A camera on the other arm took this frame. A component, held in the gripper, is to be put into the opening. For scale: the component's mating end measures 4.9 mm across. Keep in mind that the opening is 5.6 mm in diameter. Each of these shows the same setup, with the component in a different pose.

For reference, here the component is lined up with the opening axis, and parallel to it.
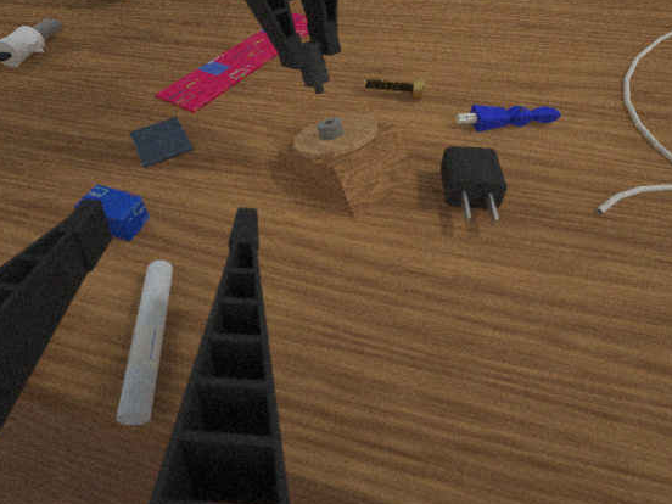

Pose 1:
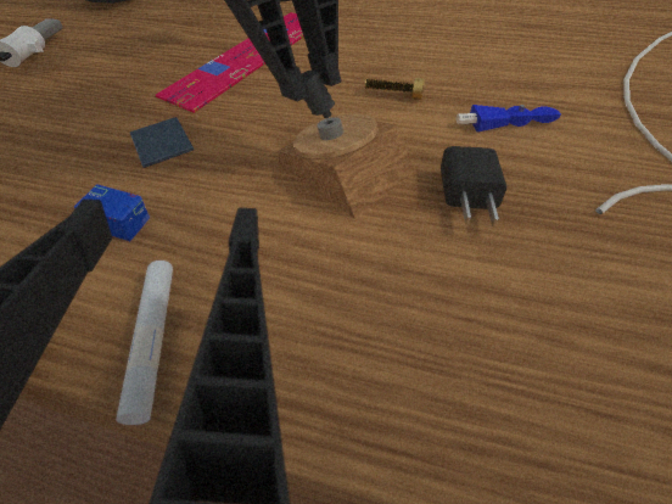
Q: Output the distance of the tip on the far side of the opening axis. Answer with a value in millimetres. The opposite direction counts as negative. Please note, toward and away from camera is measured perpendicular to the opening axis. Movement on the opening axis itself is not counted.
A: 1.2

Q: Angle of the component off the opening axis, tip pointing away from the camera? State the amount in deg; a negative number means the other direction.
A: 5.6
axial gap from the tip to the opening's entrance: 3.4 mm

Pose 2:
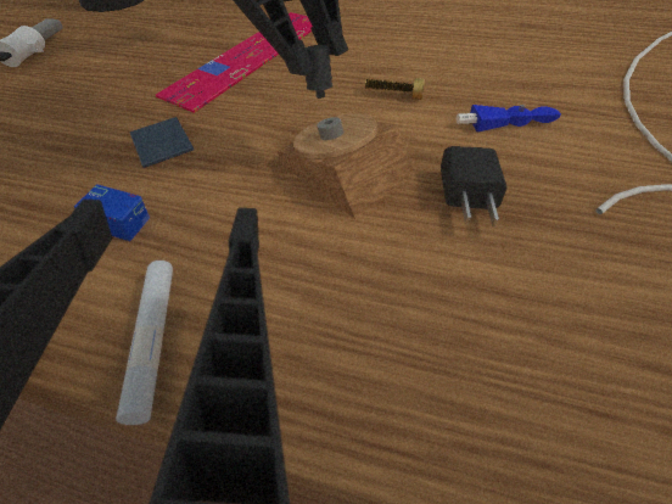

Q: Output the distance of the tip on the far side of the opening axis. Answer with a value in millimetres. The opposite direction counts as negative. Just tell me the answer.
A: -1.1

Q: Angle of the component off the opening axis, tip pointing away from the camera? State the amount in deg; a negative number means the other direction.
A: -0.1
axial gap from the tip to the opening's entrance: 16.1 mm

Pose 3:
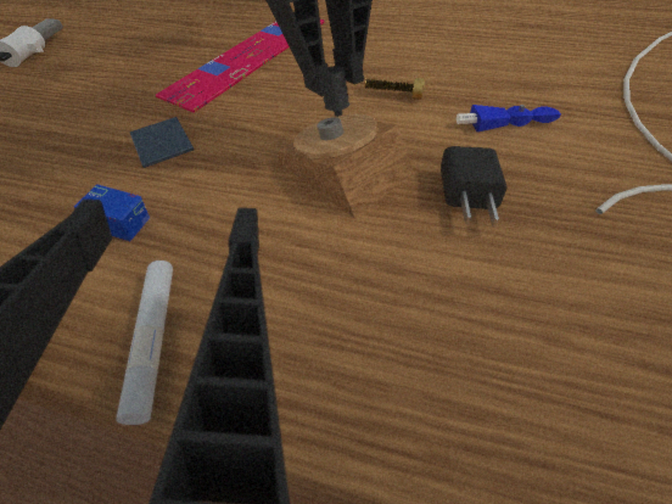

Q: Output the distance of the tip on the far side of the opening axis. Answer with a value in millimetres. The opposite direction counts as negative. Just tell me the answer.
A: 6.2

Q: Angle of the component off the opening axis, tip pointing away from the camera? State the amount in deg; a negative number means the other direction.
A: 4.9
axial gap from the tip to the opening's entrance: 0.5 mm

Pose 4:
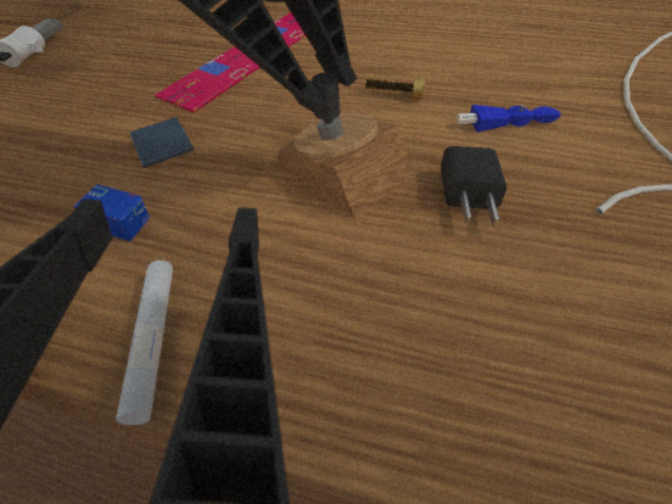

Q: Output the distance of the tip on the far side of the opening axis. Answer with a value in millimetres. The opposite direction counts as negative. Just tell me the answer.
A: -4.9

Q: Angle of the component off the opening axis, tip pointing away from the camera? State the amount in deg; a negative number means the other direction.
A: 17.5
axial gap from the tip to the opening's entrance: 2.8 mm

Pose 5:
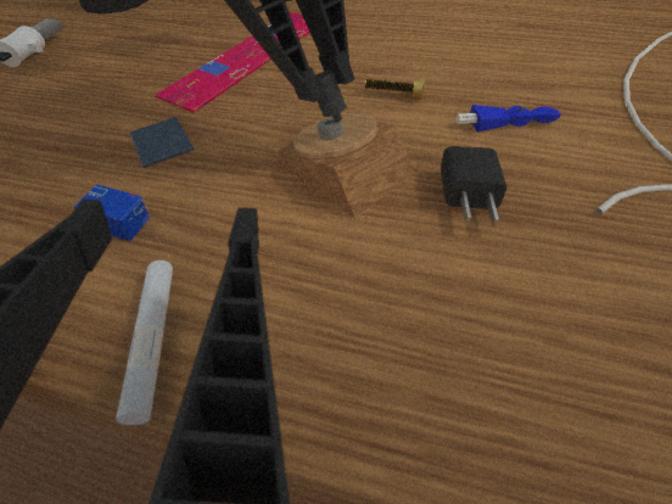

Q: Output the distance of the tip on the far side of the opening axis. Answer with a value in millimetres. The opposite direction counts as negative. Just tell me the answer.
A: -2.2

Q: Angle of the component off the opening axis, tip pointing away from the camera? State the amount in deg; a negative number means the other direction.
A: -1.8
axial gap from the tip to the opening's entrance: 0.6 mm

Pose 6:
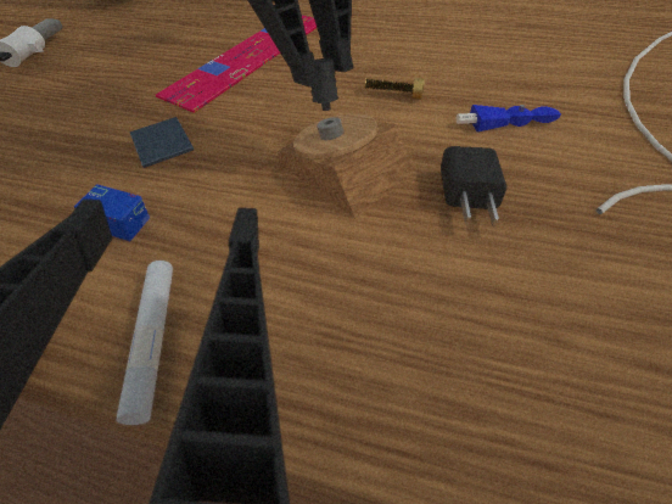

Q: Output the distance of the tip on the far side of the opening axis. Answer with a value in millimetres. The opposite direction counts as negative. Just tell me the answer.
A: -2.1

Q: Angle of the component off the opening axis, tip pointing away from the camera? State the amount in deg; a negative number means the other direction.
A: -3.6
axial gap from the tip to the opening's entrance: 8.4 mm

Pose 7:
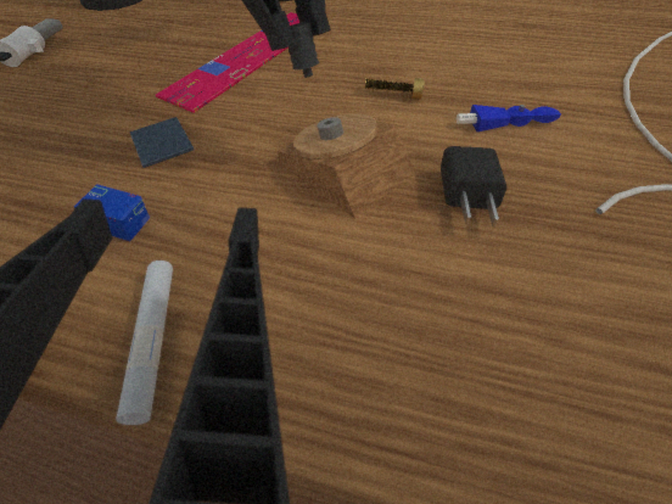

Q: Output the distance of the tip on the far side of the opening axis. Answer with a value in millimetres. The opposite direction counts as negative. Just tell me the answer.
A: -1.7

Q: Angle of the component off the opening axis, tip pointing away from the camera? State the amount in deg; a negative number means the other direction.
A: -1.4
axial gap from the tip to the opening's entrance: 29.5 mm
